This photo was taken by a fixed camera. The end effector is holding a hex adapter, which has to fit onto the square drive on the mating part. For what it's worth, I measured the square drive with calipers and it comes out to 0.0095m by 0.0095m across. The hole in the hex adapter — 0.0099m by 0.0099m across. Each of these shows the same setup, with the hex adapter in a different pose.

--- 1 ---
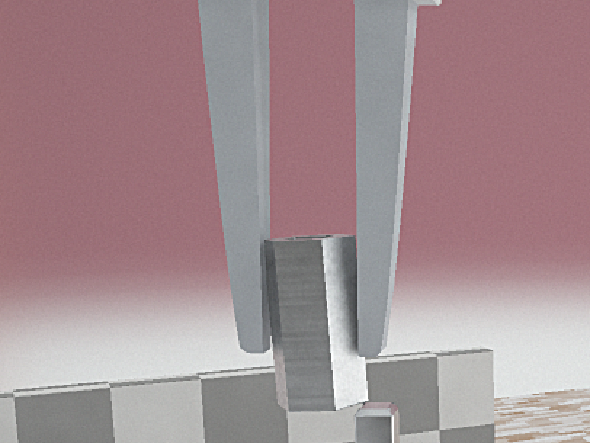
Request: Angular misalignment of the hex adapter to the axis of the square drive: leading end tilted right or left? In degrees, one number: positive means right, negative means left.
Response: 2
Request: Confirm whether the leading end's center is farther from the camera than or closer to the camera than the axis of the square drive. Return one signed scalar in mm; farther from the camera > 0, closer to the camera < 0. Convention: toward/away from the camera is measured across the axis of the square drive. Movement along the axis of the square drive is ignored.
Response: 2.9

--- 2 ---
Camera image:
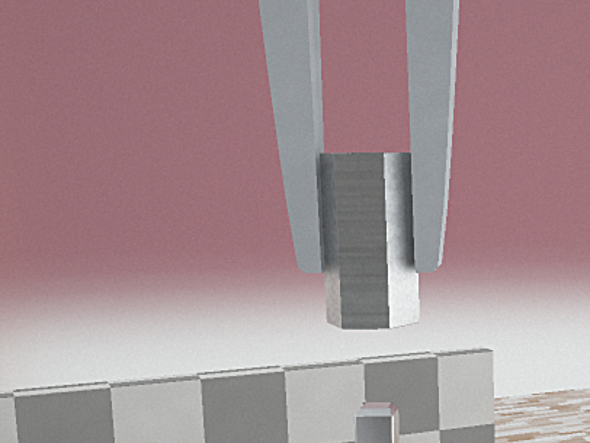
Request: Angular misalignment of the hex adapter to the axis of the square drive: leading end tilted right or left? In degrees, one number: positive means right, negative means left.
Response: 0
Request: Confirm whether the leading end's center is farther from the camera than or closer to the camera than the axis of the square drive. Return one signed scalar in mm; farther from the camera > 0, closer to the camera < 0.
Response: 0.0

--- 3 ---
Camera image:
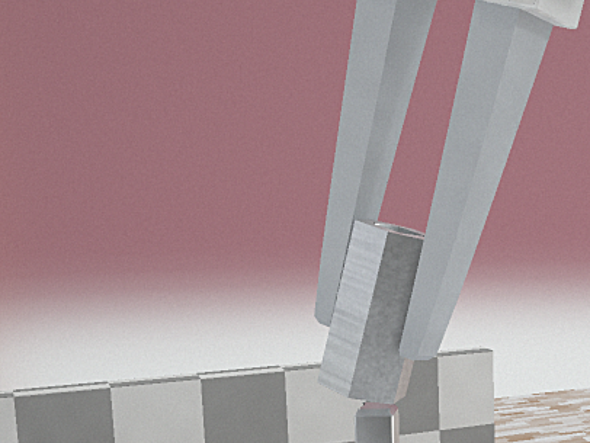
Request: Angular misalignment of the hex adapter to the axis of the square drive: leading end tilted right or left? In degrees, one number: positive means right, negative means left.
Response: -15
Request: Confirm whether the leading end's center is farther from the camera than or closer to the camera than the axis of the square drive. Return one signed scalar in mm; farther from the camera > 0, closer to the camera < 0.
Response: 2.1

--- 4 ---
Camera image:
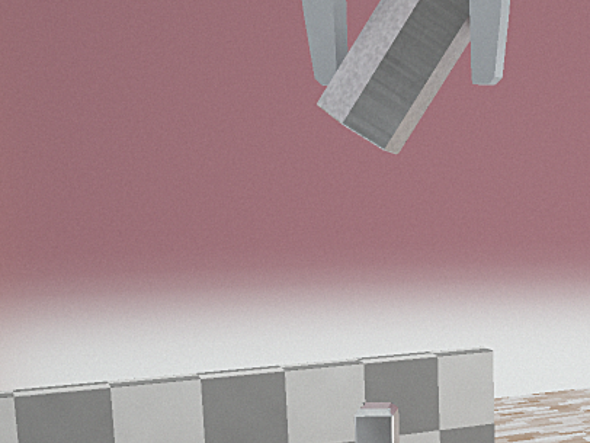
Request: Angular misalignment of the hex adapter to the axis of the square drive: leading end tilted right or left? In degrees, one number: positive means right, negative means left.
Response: -33
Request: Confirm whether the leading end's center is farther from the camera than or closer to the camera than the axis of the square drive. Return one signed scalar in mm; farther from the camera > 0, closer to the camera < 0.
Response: 4.5

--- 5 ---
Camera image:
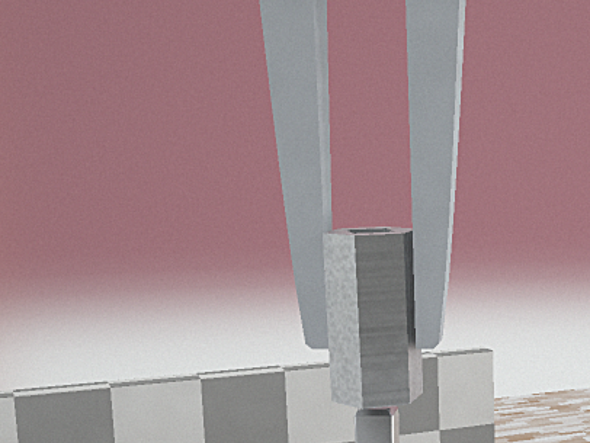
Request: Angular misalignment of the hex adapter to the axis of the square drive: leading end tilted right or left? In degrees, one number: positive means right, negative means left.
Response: 1
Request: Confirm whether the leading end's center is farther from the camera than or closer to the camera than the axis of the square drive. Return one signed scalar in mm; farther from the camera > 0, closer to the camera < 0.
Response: -2.0

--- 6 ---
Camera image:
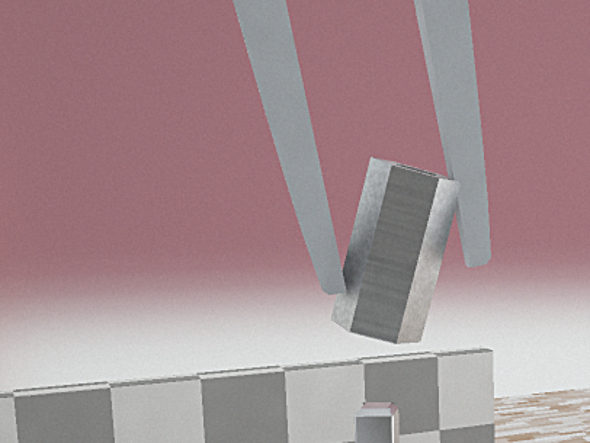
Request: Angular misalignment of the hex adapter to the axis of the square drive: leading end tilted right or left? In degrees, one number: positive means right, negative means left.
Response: -16
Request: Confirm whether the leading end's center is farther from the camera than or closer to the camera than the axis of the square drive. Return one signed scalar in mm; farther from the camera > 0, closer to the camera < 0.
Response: 2.8

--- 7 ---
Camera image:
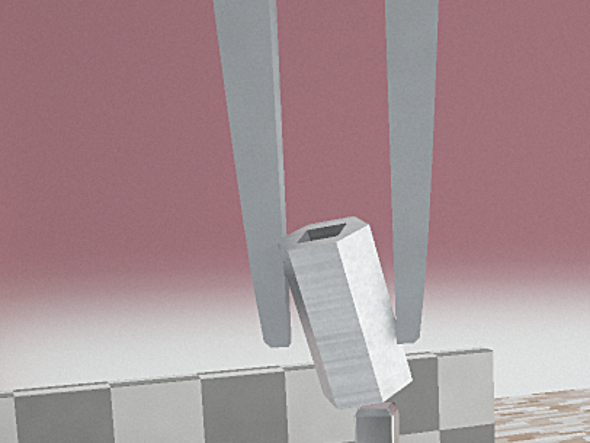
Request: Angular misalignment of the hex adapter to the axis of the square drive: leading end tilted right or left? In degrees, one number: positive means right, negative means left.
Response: 13
